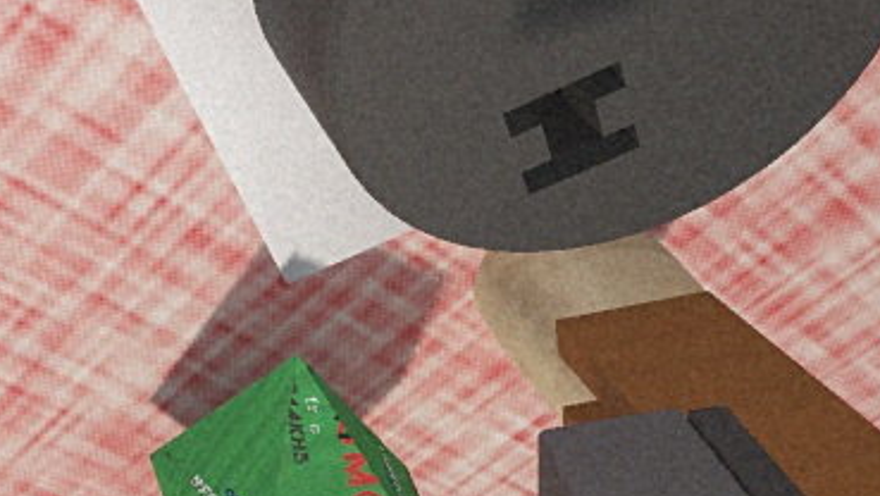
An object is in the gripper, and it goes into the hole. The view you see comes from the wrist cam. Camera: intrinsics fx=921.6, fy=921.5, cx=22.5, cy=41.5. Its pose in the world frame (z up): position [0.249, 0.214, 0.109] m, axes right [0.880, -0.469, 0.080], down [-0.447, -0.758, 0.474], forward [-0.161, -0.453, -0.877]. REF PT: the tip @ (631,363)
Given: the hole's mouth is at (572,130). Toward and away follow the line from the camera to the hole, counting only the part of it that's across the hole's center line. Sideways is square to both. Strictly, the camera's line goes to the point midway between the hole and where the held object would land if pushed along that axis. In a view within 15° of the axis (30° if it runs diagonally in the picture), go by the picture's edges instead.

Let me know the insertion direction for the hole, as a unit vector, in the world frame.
[0.00, 0.00, -1.00]

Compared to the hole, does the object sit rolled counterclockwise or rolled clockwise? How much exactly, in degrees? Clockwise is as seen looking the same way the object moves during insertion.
15° clockwise

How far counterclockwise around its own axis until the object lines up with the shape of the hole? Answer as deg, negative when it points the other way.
15

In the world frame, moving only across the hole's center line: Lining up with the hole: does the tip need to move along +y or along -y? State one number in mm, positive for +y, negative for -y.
0.7

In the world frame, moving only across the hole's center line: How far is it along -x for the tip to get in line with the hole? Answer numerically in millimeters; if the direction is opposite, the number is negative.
-11.0

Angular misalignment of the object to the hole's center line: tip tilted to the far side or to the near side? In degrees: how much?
11° to the far side

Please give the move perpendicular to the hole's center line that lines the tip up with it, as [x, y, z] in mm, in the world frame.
[11.0, 0.7, 0.0]
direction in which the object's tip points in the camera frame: [0.01, -0.31, 0.95]
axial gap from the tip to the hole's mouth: 25.8 mm
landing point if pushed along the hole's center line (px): (475,179)
